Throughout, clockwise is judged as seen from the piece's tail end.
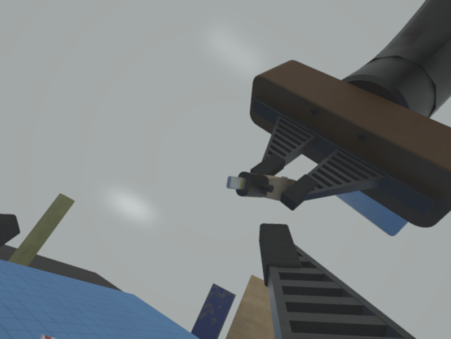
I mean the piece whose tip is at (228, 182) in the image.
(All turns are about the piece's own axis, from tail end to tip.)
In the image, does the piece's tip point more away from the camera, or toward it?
Toward
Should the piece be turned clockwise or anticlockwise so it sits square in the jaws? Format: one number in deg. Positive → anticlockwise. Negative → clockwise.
25
